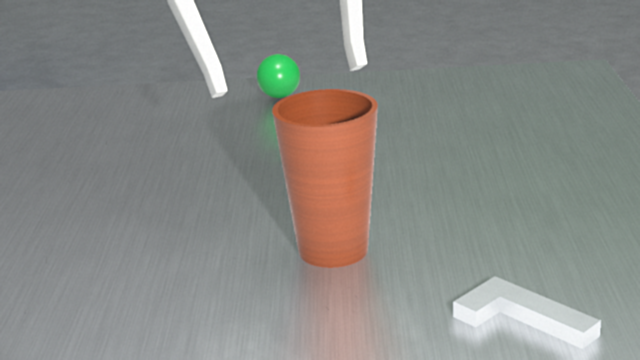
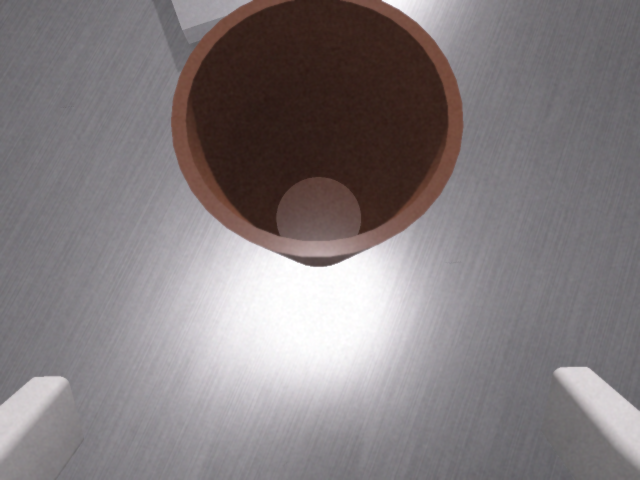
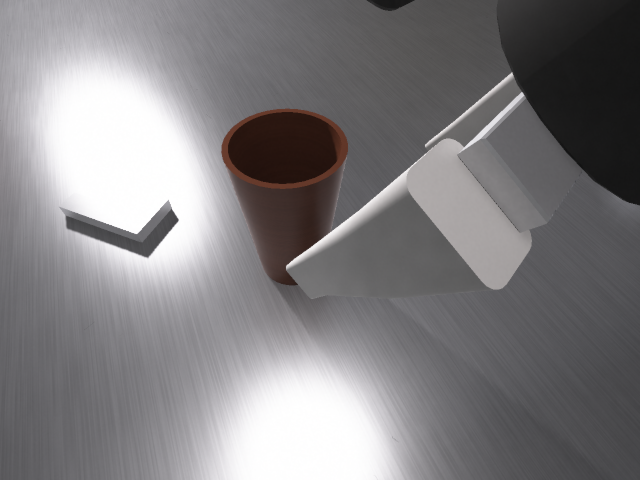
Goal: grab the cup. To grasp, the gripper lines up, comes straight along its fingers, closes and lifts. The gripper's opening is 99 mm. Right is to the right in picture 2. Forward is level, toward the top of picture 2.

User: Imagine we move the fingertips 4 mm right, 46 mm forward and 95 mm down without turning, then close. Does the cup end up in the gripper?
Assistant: No

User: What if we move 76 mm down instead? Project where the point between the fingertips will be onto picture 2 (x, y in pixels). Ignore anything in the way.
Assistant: [315, 364]

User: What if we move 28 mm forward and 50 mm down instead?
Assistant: [315, 289]
